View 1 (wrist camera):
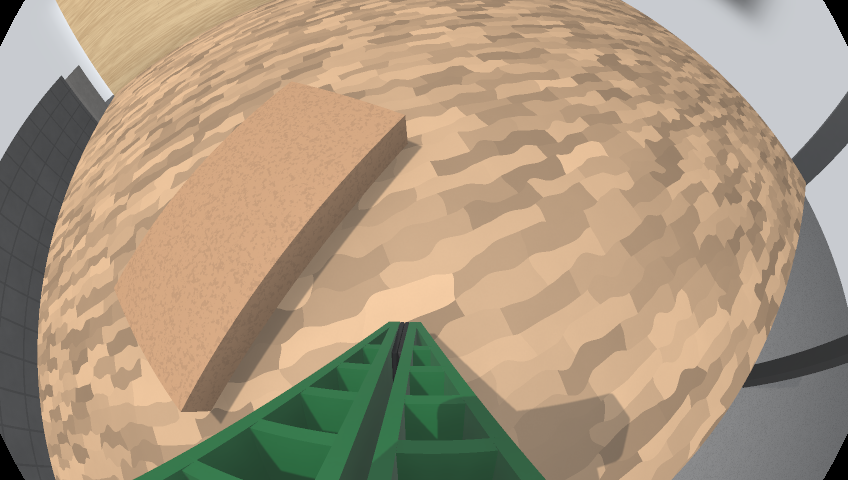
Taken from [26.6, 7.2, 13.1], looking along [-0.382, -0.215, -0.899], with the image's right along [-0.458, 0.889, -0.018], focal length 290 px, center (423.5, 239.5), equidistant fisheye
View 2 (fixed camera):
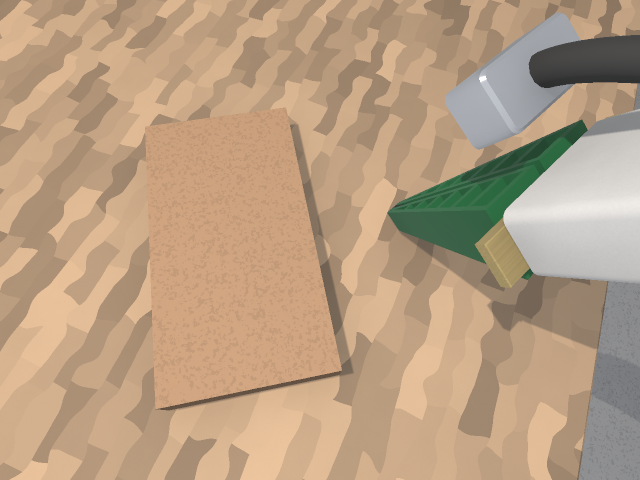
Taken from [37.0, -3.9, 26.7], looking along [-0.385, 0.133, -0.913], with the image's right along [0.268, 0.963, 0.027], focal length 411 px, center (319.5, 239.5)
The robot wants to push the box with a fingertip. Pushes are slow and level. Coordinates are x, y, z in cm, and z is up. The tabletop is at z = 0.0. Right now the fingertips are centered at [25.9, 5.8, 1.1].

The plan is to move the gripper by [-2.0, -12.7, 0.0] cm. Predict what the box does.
It slides, and turns counterclockwise by about 15° (seen from above).
